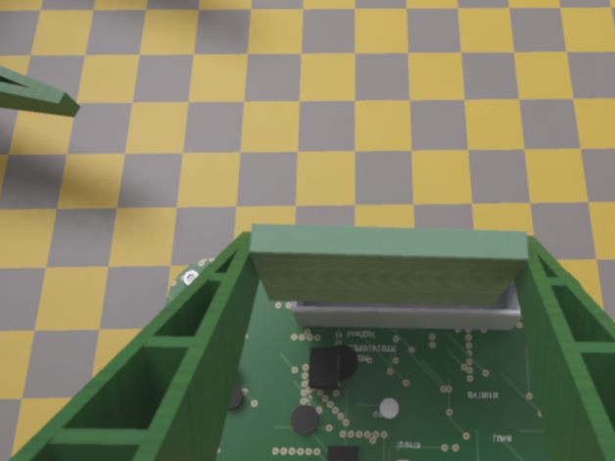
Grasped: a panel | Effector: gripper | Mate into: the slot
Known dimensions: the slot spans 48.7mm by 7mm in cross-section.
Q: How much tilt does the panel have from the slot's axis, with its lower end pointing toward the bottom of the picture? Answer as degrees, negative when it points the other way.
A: -0.6

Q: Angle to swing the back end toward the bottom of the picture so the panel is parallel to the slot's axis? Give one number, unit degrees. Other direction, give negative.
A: -0.6

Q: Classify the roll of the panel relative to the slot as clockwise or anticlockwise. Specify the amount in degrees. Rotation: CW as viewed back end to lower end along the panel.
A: 0.0 deg

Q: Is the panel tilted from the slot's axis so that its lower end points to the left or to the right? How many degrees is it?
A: 1.7 deg left

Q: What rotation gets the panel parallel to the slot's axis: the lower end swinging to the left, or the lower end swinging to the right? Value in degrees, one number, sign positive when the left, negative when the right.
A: -1.7

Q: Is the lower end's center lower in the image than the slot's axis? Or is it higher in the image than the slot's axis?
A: lower

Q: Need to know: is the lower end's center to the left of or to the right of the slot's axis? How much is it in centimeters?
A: 0.59 cm left
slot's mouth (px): [407, 292]
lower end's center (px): [381, 291]
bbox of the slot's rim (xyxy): [296, 274, 518, 310]
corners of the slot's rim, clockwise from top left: [298, 274], [516, 278], [518, 310], [296, 306]
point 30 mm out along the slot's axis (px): [414, 254]
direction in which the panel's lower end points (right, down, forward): [-0.05, 0.44, 0.90]

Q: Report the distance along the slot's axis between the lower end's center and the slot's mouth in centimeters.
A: Hard to tell when looking along the axis: about 0.20 to 2.10 cm. A look from the side would settle it.
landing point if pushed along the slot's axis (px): [381, 299]
